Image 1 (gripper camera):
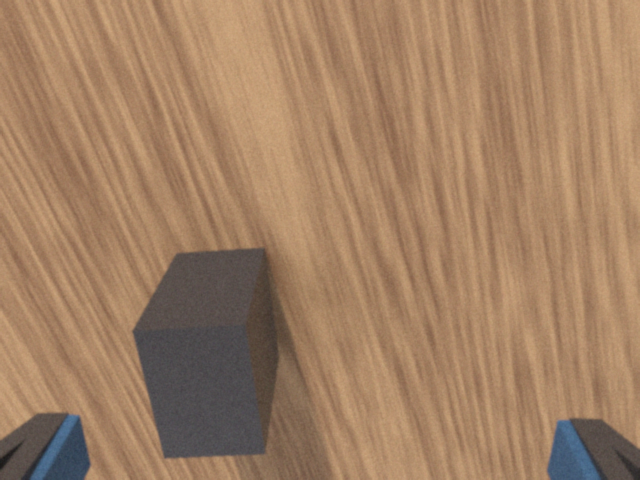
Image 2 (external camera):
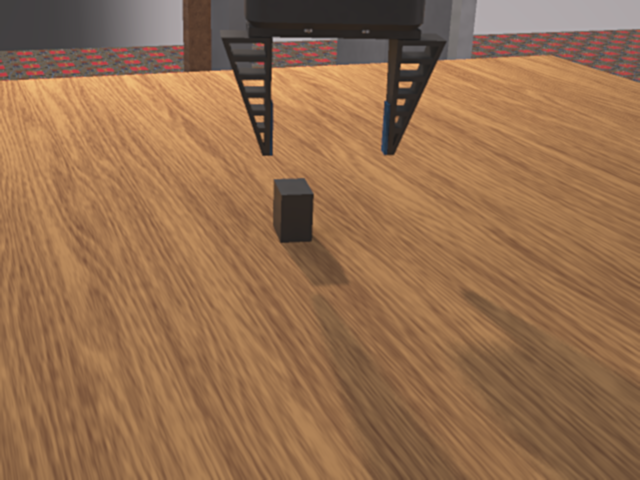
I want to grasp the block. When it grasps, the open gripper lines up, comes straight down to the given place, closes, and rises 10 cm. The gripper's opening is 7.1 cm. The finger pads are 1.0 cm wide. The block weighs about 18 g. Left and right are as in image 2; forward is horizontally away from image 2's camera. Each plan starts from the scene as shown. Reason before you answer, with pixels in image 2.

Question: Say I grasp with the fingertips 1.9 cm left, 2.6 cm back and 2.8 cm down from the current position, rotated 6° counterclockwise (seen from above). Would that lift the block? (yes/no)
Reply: Open fingertips: (238, 211) and (349, 205)
Their height above the table: 2.3 cm
Way in: clear.
The fingers overlap it by 0.9 cm from their tips.
Width at the pads: 2.0 cm
Once gripped, the pads press on it head-on.
Weight: about 18 g
Center of mass: (292, 210), 1.4 cm horizontally from the middle of where it's gripped
The pads can hold that.
Answer: yes

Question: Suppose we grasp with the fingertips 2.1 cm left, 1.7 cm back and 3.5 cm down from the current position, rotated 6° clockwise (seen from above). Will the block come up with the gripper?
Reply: Open fingertips: (237, 211) and (348, 214)
Their height above the table: 1.7 cm
Way in: clear.
The fingers overlap it by 1.6 cm from their tips.
Width at the pads: 2.1 cm
Once gripped, the pads press on it head-on.
Weight: about 18 g
Center of mass: (292, 210), 0.6 cm horizontally from the middle of where it's gripped
The pads can hold that.
Answer: Yes

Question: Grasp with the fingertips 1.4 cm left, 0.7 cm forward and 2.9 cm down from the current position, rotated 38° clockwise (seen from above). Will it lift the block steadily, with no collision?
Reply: Open fingertips: (259, 181) and (351, 203)
Their height above the table: 2.2 cm
Way in: clear.
The fingers overlap it by 1.0 cm from their tips.
They only catch its edge, so the first finger pushes it aside.
Answer: No.

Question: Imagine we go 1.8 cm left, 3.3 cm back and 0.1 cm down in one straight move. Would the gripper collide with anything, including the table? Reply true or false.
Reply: Path of the gripper's tip: (327, 153) to (297, 170)
Height above the table: 5.2 cm to 5.1 cm
Nothing is in the way.
Answer: false

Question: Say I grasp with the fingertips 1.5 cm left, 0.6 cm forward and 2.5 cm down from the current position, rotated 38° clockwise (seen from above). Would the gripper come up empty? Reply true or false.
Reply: Open fingertips: (258, 176) and (351, 197)
Their height above the table: 2.7 cm
Way in: clear.
The fingers overlap it by 0.6 cm from their tips.
They meet a corner or a slope.
That's too steep for friction to hold.
Answer: true
